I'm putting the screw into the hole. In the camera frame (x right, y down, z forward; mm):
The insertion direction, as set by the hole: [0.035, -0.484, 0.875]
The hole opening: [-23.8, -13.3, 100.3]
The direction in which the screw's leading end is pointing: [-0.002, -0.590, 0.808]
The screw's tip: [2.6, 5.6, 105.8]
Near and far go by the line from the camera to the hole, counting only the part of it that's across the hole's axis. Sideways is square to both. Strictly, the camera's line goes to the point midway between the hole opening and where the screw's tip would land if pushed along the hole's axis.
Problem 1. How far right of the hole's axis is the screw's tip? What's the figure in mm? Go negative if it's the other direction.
30.9

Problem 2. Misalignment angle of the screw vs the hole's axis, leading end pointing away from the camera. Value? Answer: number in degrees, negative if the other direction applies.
-6

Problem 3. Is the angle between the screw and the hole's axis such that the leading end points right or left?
Left

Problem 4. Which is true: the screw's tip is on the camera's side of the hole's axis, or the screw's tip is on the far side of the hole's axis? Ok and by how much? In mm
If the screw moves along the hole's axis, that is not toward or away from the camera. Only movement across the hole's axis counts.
Far side, 10.9 mm
